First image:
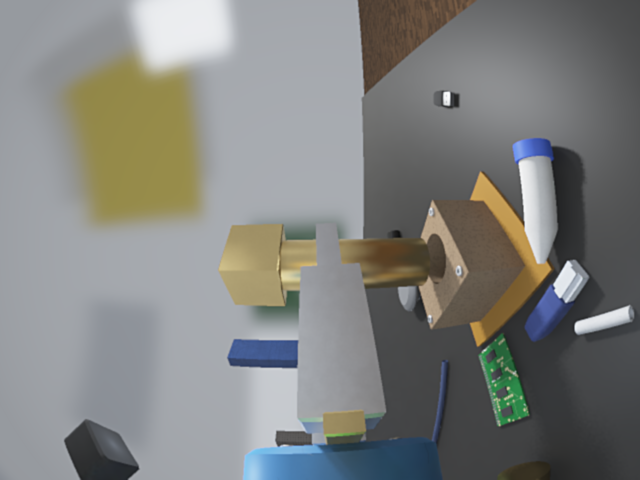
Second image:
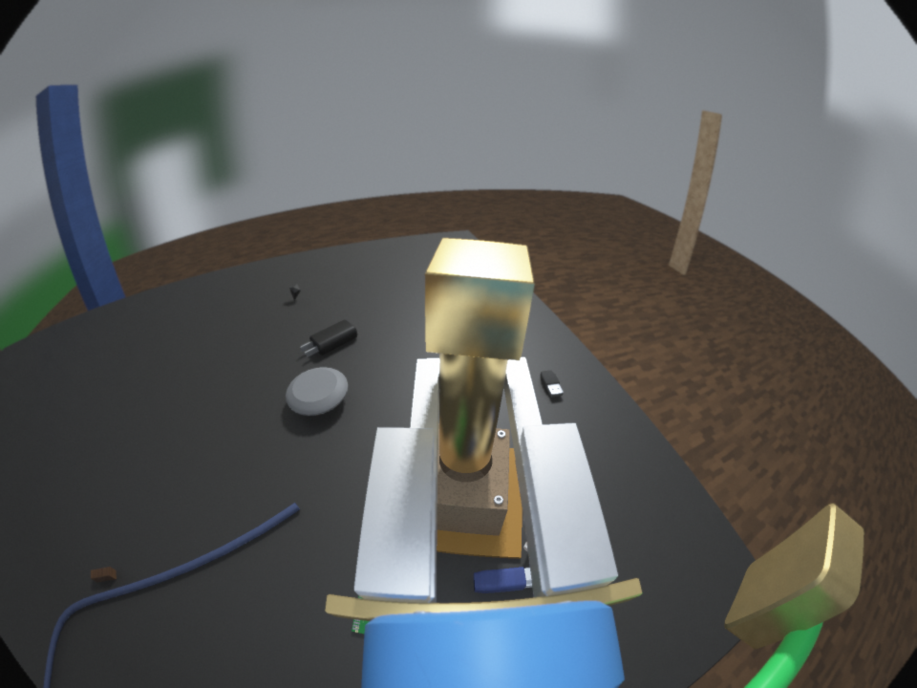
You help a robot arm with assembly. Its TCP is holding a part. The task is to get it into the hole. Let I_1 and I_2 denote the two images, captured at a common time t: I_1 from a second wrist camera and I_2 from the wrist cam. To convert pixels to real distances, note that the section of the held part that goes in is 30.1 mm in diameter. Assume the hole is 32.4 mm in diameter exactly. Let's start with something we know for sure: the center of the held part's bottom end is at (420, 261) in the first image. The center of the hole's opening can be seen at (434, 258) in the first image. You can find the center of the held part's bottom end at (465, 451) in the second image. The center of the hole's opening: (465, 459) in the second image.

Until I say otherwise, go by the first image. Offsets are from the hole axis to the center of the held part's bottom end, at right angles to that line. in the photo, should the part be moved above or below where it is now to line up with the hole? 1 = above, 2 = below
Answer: 1
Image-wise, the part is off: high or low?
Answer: Low
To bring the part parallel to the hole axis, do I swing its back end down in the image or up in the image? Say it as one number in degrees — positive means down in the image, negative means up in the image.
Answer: 1
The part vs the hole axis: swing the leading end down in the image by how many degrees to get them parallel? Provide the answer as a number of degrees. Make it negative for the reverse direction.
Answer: -1
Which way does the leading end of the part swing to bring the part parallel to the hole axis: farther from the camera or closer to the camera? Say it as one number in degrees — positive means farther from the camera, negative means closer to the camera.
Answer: -1
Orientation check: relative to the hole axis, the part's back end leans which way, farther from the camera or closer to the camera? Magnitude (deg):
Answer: Closer, 1°
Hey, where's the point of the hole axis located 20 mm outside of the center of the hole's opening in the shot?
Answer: (406, 260)
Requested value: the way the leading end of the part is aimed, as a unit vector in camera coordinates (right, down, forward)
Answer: [1.00, -0.02, 0.00]
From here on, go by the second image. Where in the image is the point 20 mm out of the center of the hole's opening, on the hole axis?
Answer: (467, 439)
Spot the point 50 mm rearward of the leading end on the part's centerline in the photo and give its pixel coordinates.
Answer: (471, 390)
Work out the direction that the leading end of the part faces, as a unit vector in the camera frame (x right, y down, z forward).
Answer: [-0.05, 0.80, 0.60]
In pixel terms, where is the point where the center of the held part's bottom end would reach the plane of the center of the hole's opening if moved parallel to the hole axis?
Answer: (464, 461)
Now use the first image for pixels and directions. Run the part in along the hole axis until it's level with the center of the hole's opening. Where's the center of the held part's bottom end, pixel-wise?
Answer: (435, 260)
